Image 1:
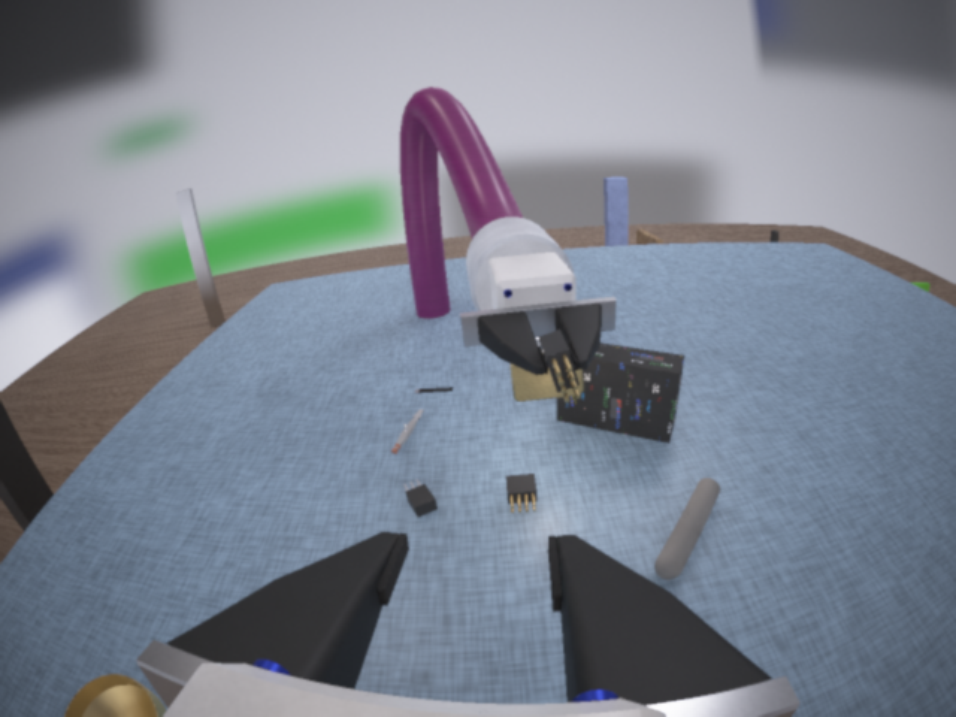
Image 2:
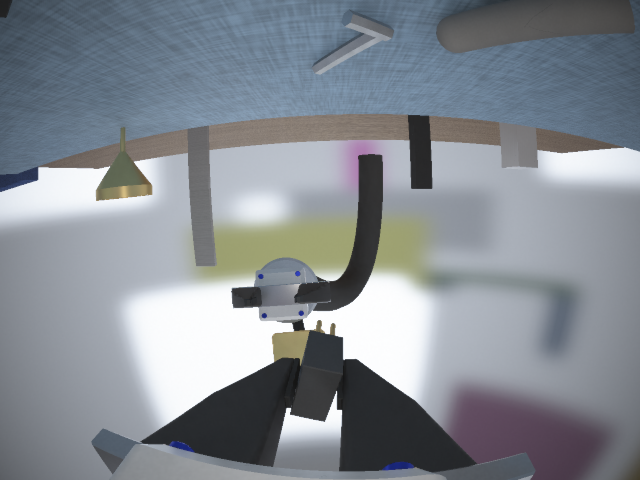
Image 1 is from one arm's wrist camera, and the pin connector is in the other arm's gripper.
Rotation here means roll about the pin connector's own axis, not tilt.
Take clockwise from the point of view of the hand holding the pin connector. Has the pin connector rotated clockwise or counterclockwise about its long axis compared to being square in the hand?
clockwise

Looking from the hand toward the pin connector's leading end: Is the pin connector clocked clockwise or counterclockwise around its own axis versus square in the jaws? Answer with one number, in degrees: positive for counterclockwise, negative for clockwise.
-15.2

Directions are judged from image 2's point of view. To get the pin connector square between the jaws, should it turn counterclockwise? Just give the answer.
yes
